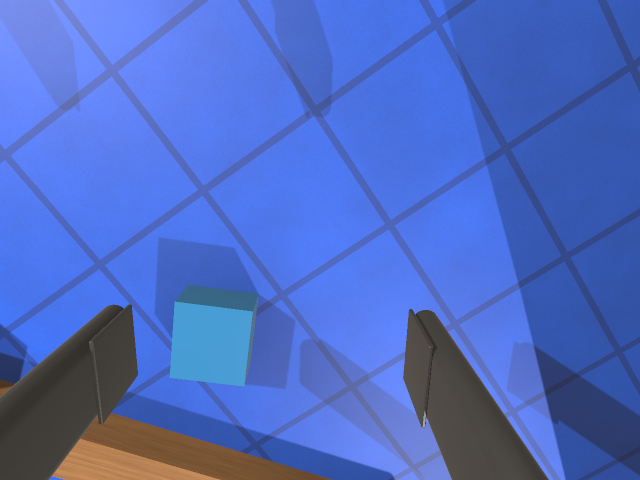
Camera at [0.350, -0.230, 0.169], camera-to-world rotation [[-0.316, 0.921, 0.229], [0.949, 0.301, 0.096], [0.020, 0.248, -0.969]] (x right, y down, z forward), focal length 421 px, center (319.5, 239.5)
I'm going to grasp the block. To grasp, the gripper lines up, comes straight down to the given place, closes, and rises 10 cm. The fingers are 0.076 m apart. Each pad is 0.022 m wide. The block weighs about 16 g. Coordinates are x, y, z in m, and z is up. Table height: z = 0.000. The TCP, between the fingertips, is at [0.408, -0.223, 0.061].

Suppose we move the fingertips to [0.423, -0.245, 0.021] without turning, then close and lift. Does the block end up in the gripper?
No.

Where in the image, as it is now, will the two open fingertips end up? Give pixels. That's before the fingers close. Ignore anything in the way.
[111, 307] and [315, 311]

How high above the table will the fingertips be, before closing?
0.021 m

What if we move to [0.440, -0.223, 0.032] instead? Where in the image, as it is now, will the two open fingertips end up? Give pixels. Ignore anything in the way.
[149, 376] and [357, 379]
